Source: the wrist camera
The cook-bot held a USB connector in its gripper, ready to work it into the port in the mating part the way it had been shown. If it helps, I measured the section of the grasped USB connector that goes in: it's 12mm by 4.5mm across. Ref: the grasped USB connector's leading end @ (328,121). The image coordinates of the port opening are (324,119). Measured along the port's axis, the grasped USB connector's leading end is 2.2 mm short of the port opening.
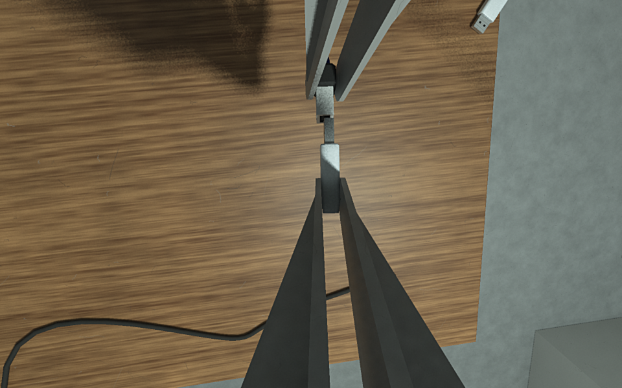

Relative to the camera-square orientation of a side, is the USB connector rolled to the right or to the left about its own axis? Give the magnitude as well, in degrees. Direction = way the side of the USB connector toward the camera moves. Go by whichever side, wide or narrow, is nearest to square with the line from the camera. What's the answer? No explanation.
Right, 2°

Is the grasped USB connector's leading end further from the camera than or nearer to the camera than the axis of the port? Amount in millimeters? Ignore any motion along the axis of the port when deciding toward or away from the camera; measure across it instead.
Nearer, 4.6 mm

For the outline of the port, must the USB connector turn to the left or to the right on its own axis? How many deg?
0°

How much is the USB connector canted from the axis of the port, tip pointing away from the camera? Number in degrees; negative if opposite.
0
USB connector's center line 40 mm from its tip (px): (330,206)
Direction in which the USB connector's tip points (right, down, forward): [-0.02, -1.00, 0.03]
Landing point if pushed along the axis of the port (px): (328,116)
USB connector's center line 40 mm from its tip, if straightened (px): (330,206)
